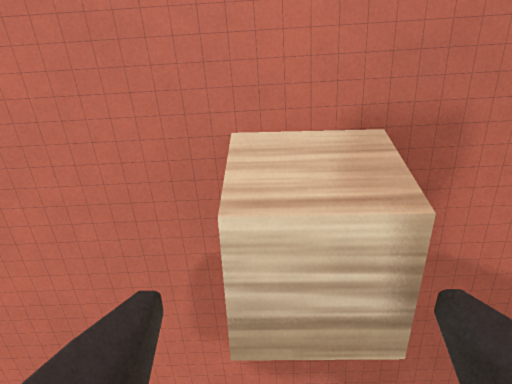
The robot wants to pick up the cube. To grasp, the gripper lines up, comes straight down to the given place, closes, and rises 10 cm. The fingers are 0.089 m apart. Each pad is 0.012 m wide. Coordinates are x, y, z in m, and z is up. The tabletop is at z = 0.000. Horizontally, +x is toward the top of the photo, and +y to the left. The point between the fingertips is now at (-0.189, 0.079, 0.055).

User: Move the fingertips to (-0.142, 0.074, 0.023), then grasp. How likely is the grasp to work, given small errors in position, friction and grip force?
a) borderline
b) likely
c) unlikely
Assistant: a

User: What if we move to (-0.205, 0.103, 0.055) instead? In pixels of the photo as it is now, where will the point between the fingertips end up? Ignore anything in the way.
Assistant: (224, 334)

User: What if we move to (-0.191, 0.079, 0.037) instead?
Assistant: (294, 269)

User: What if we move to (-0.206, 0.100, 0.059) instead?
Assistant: (235, 345)
